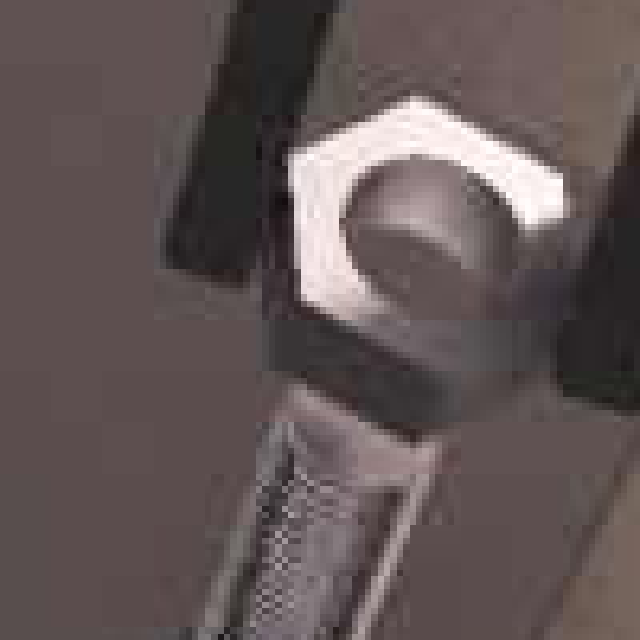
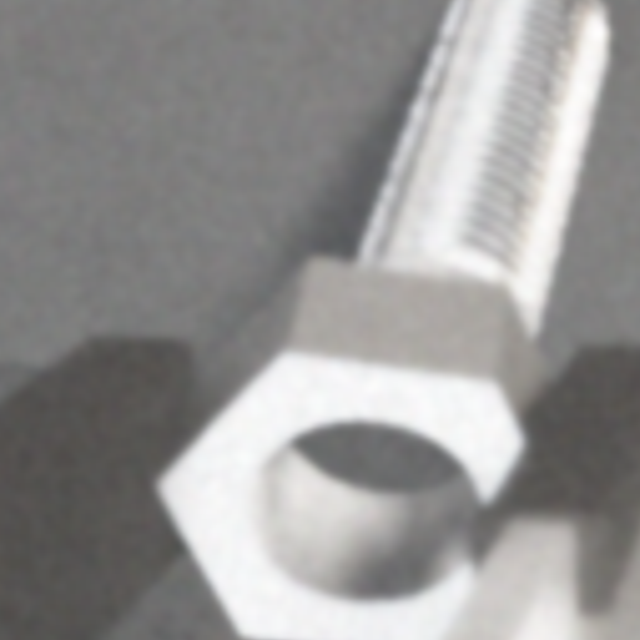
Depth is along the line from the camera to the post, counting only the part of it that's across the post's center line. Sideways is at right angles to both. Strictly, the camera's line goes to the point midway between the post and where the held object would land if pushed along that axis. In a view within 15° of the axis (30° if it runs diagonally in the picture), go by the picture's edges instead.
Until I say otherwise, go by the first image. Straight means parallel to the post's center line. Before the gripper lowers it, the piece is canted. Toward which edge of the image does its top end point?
Right

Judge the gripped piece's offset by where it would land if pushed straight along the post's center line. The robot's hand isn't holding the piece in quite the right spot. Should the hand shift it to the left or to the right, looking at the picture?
It should shift it to the right.

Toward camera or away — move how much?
2.4 mm toward the camera.

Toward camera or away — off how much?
2.4 mm away from the camera.
